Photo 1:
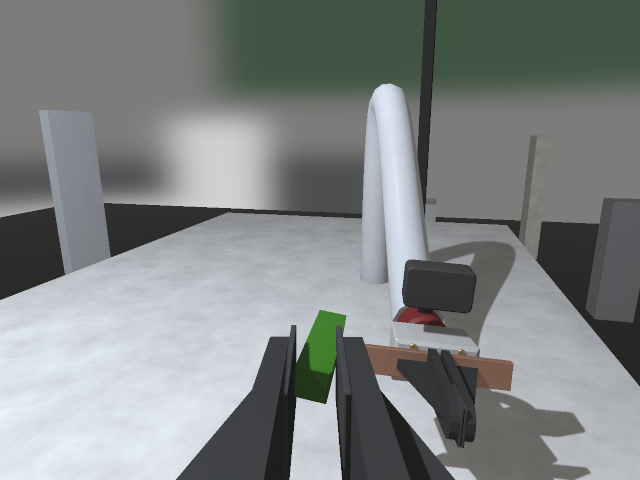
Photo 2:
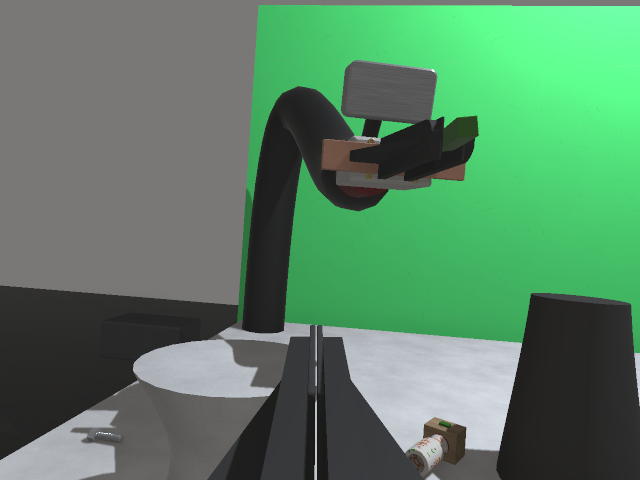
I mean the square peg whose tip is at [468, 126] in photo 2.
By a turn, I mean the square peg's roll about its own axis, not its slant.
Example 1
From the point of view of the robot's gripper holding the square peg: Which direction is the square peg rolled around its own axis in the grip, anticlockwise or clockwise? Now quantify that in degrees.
clockwise, 9°

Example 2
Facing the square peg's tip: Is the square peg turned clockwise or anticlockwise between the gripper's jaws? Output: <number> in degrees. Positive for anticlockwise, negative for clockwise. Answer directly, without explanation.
9

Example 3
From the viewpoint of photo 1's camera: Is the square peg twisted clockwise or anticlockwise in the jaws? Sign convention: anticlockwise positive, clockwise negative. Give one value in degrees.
-9

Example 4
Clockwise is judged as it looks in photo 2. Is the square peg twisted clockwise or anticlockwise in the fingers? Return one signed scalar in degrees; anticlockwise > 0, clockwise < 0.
9
